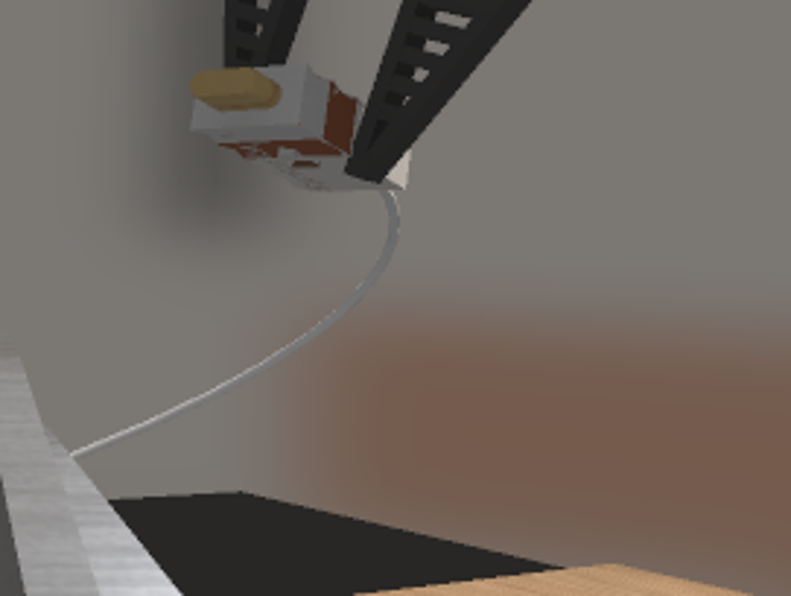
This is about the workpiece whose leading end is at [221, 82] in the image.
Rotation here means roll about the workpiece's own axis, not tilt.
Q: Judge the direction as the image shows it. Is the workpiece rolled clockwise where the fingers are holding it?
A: No

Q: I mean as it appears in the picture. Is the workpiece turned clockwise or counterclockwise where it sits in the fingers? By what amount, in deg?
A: Counterclockwise, 18.7°

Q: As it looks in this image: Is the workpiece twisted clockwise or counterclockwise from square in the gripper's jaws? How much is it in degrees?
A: Counterclockwise, 18.7°
